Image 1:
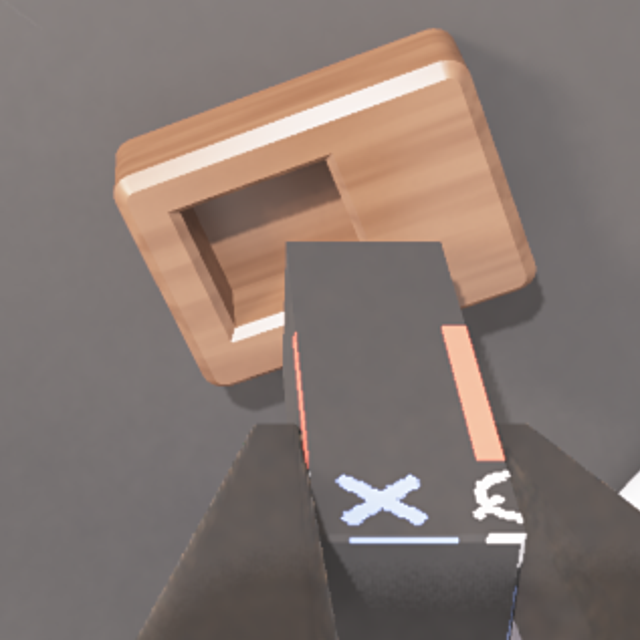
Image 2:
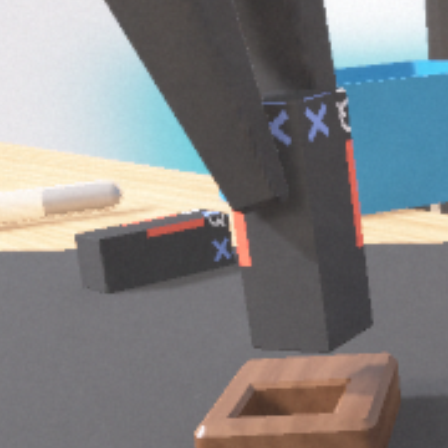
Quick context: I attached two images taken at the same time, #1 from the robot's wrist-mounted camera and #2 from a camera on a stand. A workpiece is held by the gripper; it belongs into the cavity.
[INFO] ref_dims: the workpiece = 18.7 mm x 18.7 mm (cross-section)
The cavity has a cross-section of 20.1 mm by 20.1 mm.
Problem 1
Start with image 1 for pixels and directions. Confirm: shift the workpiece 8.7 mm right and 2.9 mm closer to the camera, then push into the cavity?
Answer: Not yet. That move goes the wrong way. Roll the workpiece 22° counterclockwise, as seen from its back end. Shift the workpiece 8.7 mm left and 2.9 mm closer to the camera. Then guide it straight in.

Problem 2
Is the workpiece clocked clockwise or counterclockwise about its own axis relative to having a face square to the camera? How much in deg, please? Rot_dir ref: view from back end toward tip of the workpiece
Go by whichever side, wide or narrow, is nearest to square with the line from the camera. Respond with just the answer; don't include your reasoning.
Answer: clockwise, 11°
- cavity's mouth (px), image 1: (279,251)
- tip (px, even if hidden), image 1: (359,303)
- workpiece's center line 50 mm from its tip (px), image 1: (413,608)
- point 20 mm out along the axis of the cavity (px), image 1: (293,342)
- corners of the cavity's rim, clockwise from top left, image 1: (179,216), (326,163), (376,285), (236,333)
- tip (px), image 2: (314,337)
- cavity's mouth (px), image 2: (291,397)
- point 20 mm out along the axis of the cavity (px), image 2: (280,304)
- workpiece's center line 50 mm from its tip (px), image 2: (282,99)
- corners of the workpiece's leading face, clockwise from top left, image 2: (255,348), (300,323), (370,327), (328,353)
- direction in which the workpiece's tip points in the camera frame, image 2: [0.09, 0.94, 0.33]
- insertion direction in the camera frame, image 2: [0.07, 0.95, 0.31]
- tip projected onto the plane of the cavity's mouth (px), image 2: (319,383)
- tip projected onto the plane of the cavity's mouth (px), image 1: (348,258)

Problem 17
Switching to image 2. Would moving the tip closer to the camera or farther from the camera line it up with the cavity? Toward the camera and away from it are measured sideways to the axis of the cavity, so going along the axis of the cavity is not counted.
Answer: closer

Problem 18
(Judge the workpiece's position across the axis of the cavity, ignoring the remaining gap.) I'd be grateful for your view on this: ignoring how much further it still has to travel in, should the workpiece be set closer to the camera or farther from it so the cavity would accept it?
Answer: closer
